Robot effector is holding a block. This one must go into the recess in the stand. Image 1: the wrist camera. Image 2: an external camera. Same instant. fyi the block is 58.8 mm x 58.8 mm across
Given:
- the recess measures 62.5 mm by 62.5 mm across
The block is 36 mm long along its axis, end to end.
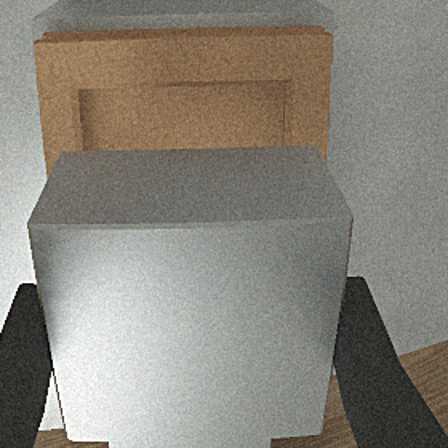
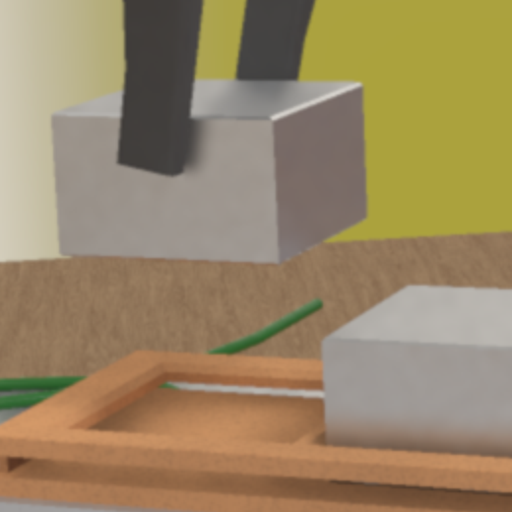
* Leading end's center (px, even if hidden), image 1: (190, 256)
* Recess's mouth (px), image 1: (184, 184)
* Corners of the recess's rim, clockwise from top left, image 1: (76, 90), (286, 86), (279, 265), (93, 269)
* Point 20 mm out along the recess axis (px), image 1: (184, 215)
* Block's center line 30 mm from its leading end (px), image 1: (192, 332)
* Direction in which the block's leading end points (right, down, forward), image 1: [0.01, -0.30, 0.96]
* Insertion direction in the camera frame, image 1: [0.01, -0.29, 0.96]
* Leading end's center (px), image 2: (217, 237)
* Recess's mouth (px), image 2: (223, 400)
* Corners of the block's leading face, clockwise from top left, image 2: (63, 256), (163, 212), (363, 220), (277, 265)
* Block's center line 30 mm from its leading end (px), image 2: (211, 120)
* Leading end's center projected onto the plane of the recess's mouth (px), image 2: (226, 398)
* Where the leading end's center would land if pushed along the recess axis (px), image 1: (189, 184)

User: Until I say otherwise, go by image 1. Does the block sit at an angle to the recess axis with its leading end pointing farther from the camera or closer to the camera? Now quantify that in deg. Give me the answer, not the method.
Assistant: 0 degrees

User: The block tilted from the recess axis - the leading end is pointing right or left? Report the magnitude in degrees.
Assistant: 0 degrees

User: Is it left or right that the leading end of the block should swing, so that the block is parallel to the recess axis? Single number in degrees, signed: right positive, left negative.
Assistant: 0
